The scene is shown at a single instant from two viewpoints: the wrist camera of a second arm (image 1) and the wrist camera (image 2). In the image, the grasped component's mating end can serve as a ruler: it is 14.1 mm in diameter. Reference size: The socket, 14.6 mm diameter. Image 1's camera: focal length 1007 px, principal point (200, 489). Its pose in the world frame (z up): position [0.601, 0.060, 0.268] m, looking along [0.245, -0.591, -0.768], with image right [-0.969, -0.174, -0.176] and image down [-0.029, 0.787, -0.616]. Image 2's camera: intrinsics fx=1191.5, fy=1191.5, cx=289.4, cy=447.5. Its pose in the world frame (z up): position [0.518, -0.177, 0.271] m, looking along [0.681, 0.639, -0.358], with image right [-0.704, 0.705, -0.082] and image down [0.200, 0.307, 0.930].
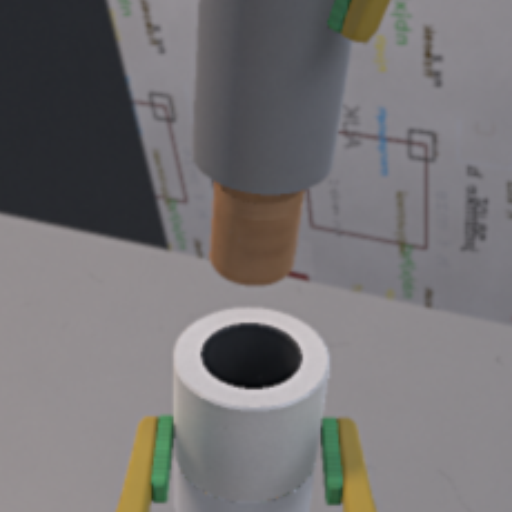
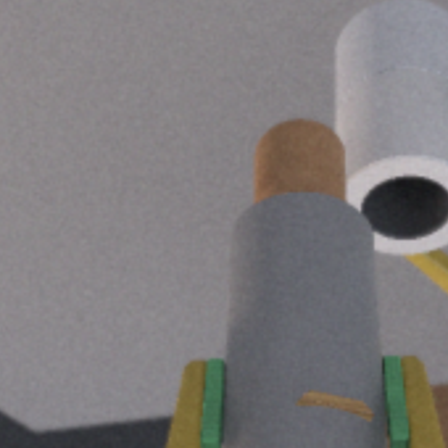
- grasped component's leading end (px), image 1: (251, 261)
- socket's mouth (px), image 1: (251, 354)
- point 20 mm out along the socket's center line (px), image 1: (258, 243)
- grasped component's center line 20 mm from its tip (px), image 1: (262, 151)
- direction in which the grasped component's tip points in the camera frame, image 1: [-0.05, 0.66, 0.75]
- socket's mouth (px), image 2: (407, 208)
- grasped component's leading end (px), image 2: (299, 152)
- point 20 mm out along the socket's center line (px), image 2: (411, 303)
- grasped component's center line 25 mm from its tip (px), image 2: (302, 272)
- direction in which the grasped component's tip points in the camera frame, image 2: [-0.01, -0.84, 0.55]
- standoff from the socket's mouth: 1 mm
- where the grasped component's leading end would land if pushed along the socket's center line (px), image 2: (300, 147)
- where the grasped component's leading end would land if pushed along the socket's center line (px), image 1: (251, 266)
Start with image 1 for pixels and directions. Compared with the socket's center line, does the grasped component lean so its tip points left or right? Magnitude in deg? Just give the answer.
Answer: left, 2°
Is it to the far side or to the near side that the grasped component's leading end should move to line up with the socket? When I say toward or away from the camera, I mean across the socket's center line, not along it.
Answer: near side
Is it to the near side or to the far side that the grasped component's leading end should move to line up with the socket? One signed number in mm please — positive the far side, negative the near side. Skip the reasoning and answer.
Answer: -22
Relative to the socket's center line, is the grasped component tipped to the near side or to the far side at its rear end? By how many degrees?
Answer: 0°
